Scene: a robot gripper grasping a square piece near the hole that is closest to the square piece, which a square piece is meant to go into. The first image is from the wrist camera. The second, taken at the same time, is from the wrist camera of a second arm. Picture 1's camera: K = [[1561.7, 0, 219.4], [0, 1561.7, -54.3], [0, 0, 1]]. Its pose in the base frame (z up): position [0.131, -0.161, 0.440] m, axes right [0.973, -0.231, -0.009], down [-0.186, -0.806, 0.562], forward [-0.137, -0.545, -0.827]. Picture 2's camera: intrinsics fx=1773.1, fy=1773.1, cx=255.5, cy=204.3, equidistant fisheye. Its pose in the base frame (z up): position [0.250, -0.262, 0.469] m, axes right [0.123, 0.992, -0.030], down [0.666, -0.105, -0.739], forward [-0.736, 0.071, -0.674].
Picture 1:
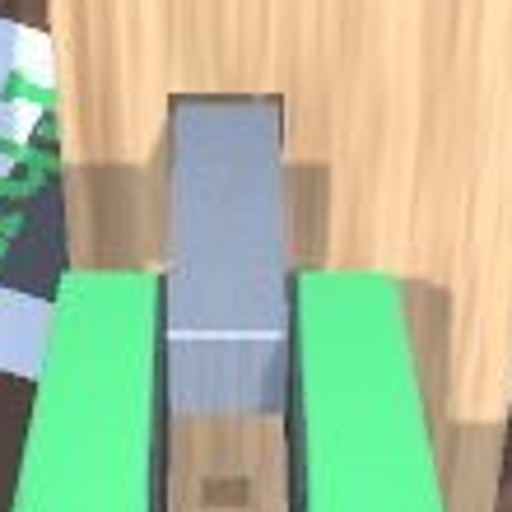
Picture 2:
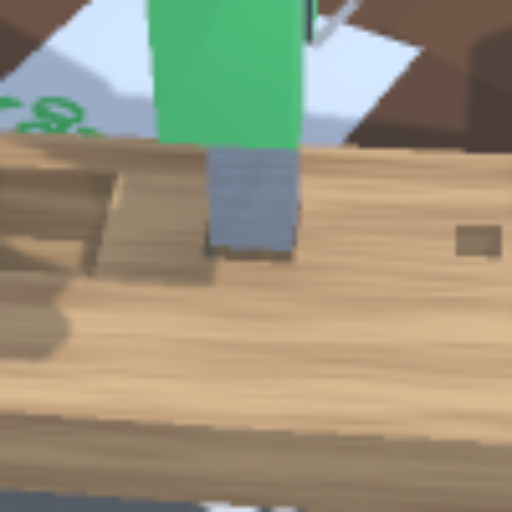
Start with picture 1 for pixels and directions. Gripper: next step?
It's lined up and straight, so push it straight in.
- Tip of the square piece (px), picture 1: x=227, y=141
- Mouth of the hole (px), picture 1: x=226, y=136
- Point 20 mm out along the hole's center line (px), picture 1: x=224, y=308
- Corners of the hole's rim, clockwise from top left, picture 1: x=168, y=91, x=284, y=92, x=282, y=178, x=170, y=178
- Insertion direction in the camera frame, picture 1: [0.01, -0.56, 0.83]
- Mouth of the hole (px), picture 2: x=252, y=229
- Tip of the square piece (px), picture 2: x=255, y=221
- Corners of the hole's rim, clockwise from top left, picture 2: x=212, y=196, x=301, y=201, x=293, y=263, x=201, y=258
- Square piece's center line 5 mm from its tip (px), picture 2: x=255, y=187
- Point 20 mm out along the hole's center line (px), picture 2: x=246, y=86
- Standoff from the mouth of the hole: 1.3 mm
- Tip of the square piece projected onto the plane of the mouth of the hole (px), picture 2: x=256, y=230
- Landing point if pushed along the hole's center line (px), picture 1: x=227, y=132
